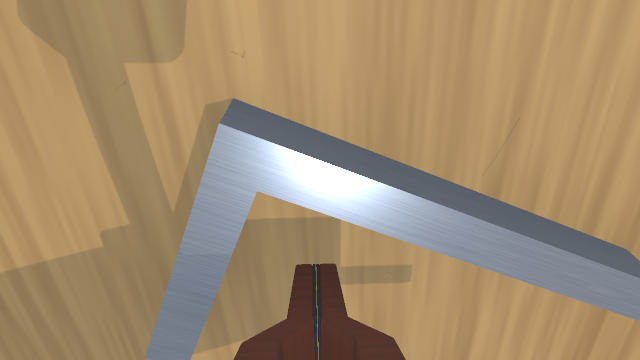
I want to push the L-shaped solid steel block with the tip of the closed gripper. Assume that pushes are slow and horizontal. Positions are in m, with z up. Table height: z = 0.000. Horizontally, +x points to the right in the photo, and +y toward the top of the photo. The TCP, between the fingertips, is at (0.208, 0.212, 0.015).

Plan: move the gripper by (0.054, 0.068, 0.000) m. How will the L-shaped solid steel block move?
It slides along with almost no turn.

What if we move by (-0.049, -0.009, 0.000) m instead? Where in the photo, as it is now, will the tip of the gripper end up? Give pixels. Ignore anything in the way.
(178, 311)

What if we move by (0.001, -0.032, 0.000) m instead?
(319, 353)
